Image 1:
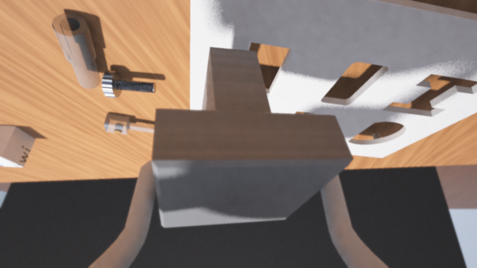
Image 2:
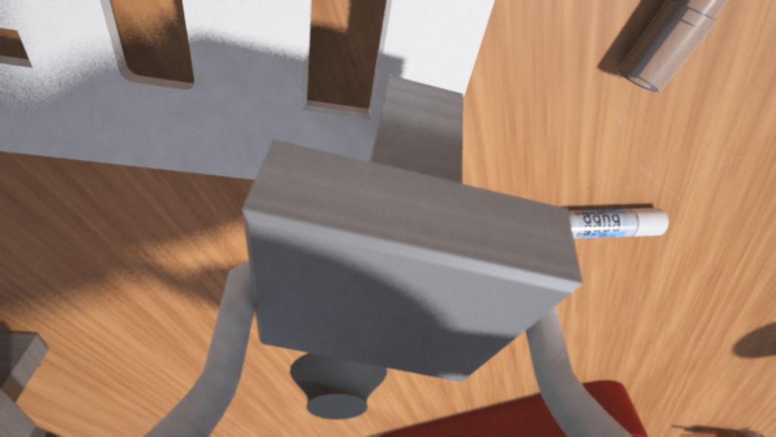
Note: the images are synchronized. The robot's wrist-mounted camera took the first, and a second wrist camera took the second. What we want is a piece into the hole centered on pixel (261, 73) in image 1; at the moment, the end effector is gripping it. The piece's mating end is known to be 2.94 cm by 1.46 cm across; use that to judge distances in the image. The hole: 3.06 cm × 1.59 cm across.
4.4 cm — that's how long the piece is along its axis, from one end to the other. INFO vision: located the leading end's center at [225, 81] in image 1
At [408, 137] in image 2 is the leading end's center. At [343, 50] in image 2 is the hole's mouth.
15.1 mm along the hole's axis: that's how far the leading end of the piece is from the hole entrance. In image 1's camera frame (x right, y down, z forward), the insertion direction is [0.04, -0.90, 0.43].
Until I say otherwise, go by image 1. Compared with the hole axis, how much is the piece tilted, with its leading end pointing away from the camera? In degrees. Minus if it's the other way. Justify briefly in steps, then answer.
If it were straight, the piece would be seen about 53° from end-on
It's seen about 44° from end-on
Its tail end leans 53 - 44 = 9° toward the camera, so its leading end points away from the camera
So: 9

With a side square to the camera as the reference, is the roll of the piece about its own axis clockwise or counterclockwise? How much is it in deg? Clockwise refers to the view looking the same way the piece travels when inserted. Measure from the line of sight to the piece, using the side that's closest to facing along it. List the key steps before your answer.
Across its leading end, its midline runs from [208, 80] to [242, 82]
Square to the camera, that would run from [208, 83] to [242, 79]
So it's rolled about 15° clockwise
So: Clockwise, 15 degrees

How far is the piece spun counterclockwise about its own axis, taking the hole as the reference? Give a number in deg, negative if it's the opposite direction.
-2

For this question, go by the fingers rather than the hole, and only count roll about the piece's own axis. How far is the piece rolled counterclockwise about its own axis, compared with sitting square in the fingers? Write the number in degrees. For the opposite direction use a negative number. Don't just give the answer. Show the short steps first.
Across its leading end, its midline runs from [208, 80] to [242, 82]
Square in the fingers, that would run from [208, 82] to [242, 79]
So it's rolled about 12° clockwise
So: -12

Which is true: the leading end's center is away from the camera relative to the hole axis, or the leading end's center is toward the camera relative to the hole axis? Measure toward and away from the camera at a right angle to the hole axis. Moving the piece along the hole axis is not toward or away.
Toward

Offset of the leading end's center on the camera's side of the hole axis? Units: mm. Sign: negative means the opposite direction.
13.6

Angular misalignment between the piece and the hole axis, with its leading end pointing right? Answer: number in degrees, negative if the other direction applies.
-9
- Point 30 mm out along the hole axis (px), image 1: [261, 136]
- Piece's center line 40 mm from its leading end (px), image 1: [239, 186]
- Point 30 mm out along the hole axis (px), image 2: [336, 116]
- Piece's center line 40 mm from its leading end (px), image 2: [386, 300]
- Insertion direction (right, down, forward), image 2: [-0.04, -0.68, 0.73]
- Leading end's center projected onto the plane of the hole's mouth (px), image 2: [404, 104]
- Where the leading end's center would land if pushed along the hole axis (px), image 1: [227, 49]

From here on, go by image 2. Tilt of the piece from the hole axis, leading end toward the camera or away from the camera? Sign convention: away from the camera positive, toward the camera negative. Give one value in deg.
-9

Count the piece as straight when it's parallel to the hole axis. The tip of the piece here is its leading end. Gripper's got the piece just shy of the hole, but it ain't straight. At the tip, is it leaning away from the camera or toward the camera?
Toward

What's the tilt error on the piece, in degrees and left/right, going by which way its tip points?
9° right

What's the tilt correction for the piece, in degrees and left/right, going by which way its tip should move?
9° left
